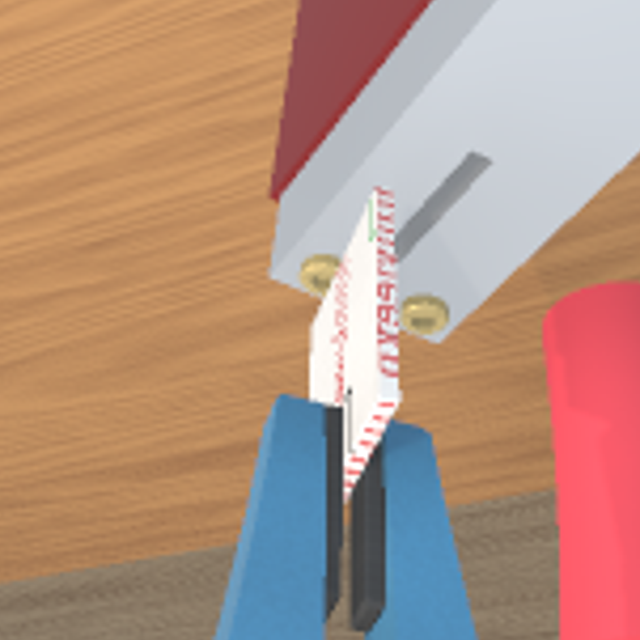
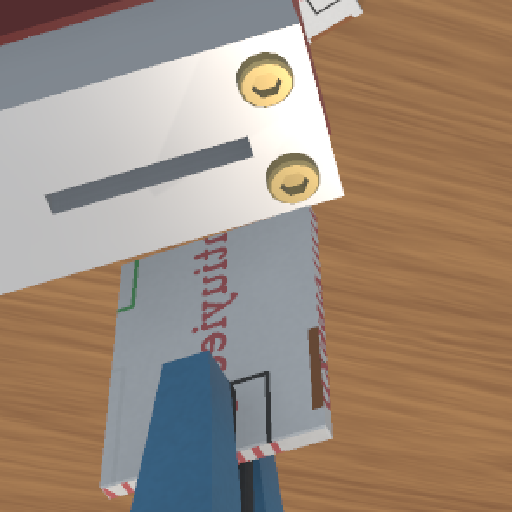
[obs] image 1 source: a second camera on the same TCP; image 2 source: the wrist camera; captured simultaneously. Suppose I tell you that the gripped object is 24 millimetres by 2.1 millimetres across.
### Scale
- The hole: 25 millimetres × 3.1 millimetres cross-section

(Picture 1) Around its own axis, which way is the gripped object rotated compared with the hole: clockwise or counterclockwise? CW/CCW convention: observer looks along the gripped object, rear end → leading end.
Counterclockwise
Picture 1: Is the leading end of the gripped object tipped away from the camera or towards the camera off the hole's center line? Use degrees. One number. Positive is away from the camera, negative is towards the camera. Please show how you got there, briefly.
If it were straight, the gripped object would be seen about 51° from end-on
It's seen about 42° from end-on
Its rear end leans 51 - 42 = 9° towards the camera, so its leading end points away from the camera
=> 9
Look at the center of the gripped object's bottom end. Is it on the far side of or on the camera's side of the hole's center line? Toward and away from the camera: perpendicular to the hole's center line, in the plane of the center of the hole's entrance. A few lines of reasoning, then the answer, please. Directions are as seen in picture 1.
Picture 1: leading end at [350, 260], hole at [427, 215]
Picture 2: leading end at [217, 240], hole at [149, 175]
Let g be the gap along the axis, d the offset away from picture 1's camera, and s the offset to the right in picture 1
s ≈ -9.0 mm
In picture 1 it looks 5.7 mm out along the axis: 0.75 g + 0.66 d + 0.02 s = 5.7
In picture 2 it looks 8.7 mm out along the axis: 0.6 g - 0.47 d - 0.65 s = 8.7
Solving: g = 6.2 mm, d = 1.9 mm
=> Far side
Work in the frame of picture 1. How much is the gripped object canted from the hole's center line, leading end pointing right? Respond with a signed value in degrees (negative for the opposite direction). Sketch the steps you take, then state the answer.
Leading end at [350, 260]
30 mm back along its center line: [348, 462]
If it were straight, that would be at [330, 486]
The difference has a component of 17.5 px right
At about 9.79 px/mm, that's 17.5 / 9.79 = 1.8 mm
Its rear end leans asin(1.8 / 30) = 3° that way, so its leading end points left
=> -3
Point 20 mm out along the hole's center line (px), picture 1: [422, 351]
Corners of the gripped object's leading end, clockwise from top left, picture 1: [376, 184], [393, 189], [327, 329], [311, 325]
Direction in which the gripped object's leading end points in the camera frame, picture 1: [0.02, -0.57, 0.82]
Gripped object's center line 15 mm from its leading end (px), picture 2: [216, 335]
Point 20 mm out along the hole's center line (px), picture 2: [167, 288]
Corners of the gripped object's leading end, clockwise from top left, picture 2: [122, 263], [309, 203], [316, 216], [129, 275]
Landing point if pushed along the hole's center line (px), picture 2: [210, 207]
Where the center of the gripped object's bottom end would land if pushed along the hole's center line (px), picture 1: [354, 220]
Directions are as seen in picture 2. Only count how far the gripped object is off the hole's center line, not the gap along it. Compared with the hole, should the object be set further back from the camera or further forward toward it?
Further forward
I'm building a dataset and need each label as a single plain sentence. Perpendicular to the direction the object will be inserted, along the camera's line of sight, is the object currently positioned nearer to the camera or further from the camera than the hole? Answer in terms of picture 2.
It is positioned further from the camera.
